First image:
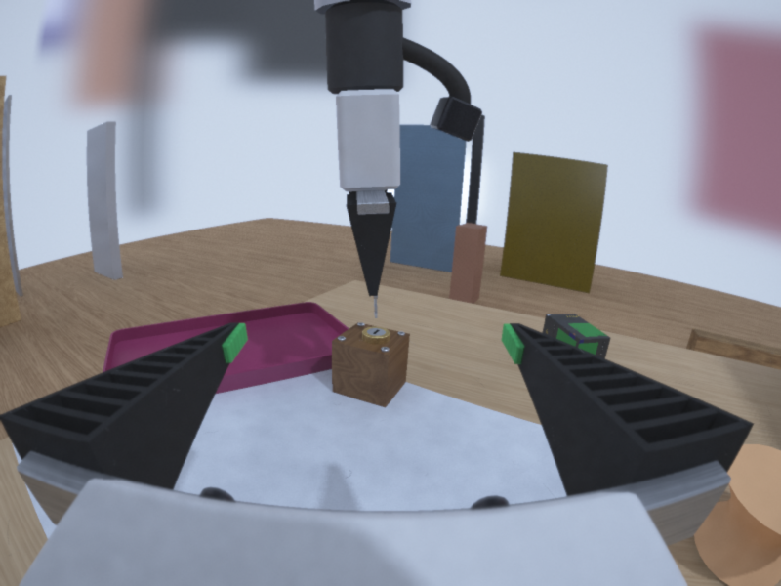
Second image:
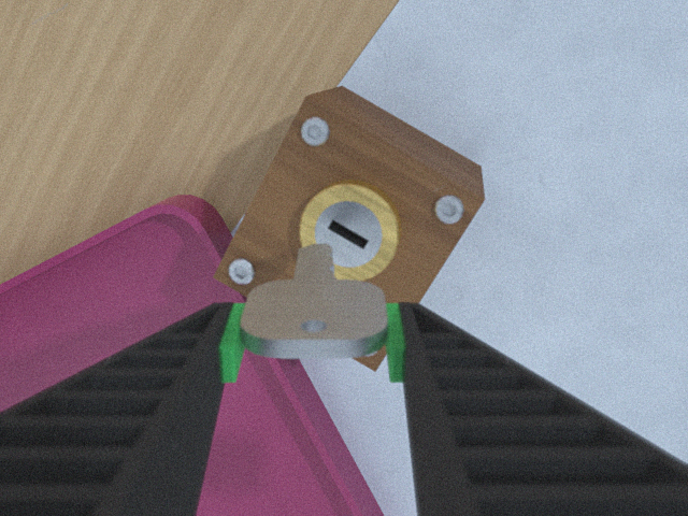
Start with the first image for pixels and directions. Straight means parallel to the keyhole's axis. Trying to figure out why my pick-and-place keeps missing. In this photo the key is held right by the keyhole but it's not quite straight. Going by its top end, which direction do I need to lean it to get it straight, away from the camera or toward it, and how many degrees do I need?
Away from the camera, 9.8°
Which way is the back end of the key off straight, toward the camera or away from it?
Toward the camera, by 9.8°.
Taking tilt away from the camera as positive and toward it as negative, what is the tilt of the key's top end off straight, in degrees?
-9.8°
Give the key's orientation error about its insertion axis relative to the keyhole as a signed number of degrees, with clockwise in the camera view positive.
-28.4°
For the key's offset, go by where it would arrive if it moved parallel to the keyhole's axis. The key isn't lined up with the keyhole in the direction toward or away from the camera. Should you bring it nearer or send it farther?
Nearer
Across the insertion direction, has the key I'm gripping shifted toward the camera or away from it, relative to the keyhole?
It has shifted away from the camera.
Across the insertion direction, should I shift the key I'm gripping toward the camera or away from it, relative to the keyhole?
I should shift it toward the camera.
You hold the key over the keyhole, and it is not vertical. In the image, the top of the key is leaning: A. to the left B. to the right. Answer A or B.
A
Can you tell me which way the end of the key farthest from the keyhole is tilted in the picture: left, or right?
Left
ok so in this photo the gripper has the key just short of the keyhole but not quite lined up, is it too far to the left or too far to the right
too far to the left
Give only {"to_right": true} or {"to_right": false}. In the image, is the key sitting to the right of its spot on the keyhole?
{"to_right": false}
